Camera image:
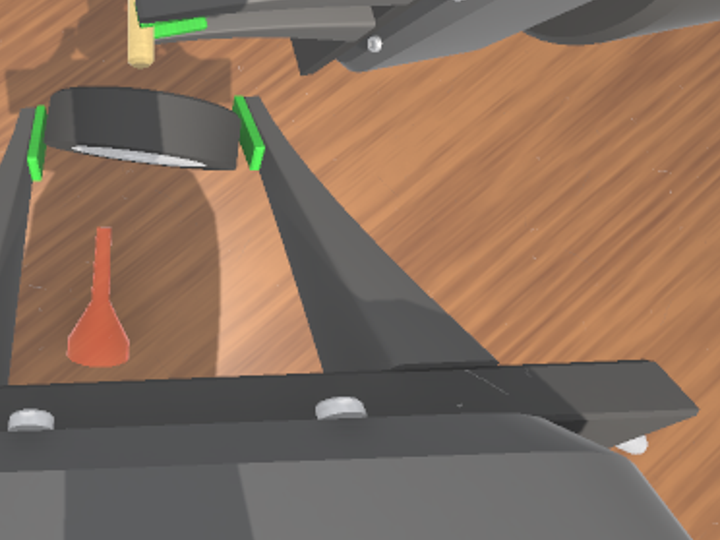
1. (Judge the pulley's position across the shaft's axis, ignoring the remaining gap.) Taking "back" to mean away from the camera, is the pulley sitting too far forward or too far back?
too far forward
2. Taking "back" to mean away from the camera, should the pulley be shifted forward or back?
back
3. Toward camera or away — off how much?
3.6 mm toward the camera.
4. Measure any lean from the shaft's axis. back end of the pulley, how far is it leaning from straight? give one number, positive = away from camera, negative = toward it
+2°
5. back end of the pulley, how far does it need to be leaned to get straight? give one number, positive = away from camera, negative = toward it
-2°
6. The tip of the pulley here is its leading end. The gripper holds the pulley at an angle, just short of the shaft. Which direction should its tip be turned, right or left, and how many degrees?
Left, 7 degrees
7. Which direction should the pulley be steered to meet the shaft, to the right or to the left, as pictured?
It should be steered to the left.
